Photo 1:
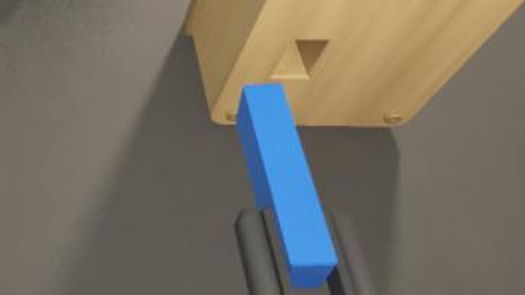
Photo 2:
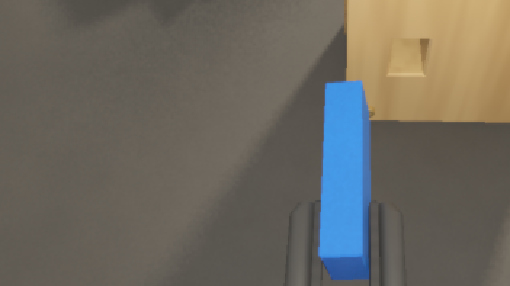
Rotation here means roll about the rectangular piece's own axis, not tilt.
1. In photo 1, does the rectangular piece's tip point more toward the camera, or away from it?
Away

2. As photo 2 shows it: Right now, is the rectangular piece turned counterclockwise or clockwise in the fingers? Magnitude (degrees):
8.4 degrees counterclockwise

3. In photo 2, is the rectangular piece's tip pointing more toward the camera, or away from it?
Away
